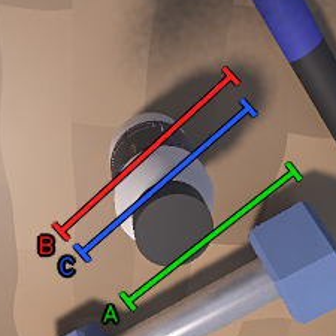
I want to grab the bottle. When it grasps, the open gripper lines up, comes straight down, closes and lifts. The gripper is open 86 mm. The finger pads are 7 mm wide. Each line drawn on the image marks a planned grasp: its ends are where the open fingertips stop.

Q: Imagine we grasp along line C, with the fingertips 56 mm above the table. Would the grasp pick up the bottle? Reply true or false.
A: true
